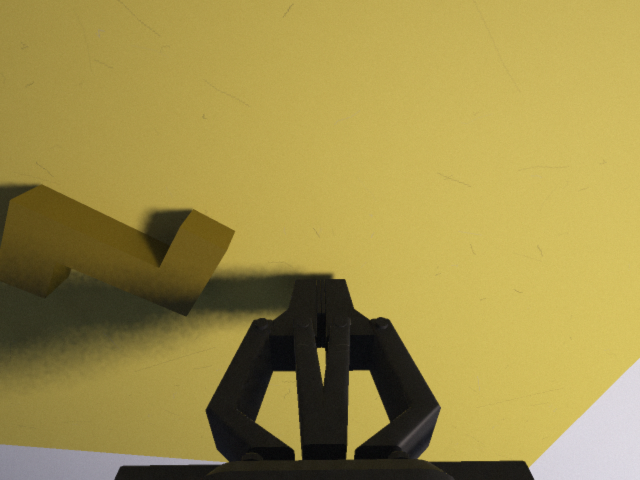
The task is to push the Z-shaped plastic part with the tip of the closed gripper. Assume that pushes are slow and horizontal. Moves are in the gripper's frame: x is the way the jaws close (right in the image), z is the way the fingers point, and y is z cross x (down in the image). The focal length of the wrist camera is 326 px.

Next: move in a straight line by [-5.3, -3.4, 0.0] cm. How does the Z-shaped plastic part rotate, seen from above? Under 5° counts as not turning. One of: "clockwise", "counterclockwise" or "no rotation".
counterclockwise

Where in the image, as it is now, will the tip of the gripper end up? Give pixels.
[188, 232]

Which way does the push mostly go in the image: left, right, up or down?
left

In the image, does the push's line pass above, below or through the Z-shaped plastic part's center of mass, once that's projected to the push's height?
Above it

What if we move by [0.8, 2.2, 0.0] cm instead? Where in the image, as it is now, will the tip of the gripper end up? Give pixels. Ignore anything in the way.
[335, 330]
